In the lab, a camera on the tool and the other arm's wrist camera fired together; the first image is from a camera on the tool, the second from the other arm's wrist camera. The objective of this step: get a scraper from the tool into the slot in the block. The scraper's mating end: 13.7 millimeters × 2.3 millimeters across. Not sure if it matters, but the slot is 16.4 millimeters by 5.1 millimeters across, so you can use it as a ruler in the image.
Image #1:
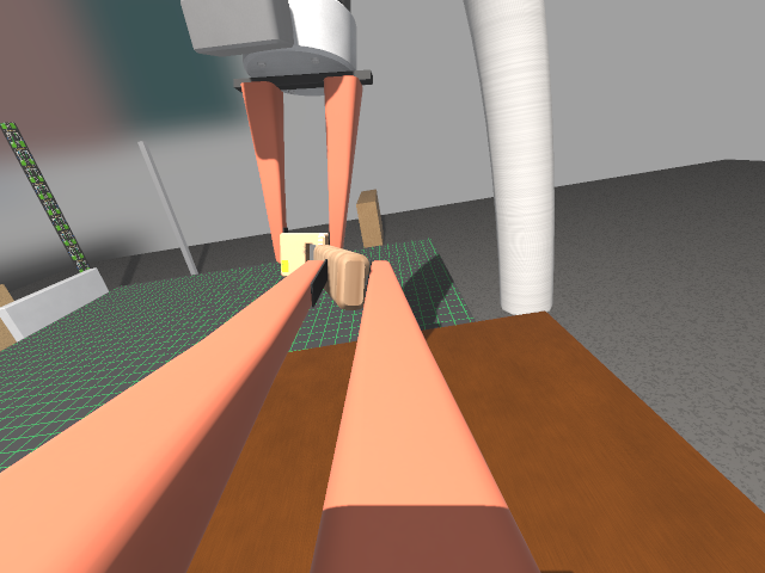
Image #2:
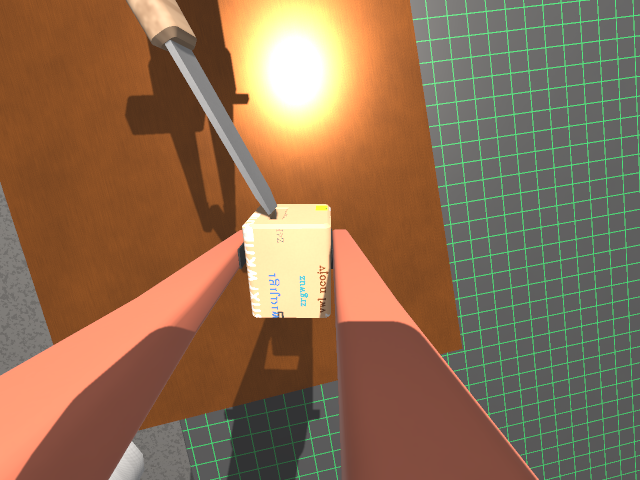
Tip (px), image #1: [310, 253]
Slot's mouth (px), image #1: [308, 255]
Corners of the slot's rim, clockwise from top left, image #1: [304, 243], [312, 243], [312, 267], [305, 267]
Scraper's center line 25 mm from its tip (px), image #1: [314, 256]
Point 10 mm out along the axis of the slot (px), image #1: [303, 256]
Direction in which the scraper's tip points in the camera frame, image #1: [-0.30, -0.16, 0.94]
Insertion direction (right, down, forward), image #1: [0.15, -0.14, 0.98]
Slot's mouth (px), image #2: [278, 212]
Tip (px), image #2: [273, 210]
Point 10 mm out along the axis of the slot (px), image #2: [276, 188]
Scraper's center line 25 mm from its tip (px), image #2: [239, 152]
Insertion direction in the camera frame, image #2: [0.01, 0.93, 0.37]
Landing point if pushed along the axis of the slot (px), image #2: [273, 214]
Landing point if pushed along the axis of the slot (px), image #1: [311, 253]

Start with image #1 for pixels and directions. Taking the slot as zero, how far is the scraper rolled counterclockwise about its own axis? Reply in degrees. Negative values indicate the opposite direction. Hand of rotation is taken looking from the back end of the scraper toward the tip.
-3

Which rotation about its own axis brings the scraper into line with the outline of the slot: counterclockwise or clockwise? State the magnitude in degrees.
3° counterclockwise

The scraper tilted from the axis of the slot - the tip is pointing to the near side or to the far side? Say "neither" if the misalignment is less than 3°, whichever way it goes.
Far side

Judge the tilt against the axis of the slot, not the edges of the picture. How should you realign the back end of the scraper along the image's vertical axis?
Tilt it up

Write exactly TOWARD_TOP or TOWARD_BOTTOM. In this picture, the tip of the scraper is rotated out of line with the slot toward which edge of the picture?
TOWARD_TOP

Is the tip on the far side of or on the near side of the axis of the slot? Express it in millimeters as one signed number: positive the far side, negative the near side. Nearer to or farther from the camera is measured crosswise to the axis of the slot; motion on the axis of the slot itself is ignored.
-2.0

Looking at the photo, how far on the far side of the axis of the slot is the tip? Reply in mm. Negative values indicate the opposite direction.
-2.0

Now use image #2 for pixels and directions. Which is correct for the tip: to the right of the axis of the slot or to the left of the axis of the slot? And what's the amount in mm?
2.0 mm left

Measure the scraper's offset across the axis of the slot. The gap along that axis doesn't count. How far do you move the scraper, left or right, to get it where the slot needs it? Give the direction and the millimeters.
2.0 mm right
